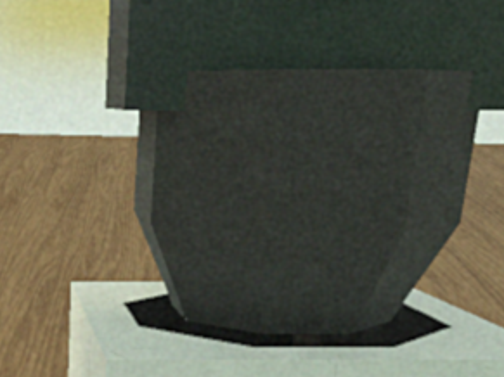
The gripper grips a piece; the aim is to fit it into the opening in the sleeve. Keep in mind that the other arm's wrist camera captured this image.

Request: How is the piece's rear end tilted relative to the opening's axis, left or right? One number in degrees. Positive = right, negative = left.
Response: 0
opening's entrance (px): [278, 314]
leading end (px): [277, 312]
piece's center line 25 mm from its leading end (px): [308, 26]
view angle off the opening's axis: 79°
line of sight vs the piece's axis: 79°
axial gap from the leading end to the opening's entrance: 0 mm
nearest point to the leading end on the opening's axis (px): [278, 312]
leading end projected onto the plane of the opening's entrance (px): [277, 314]
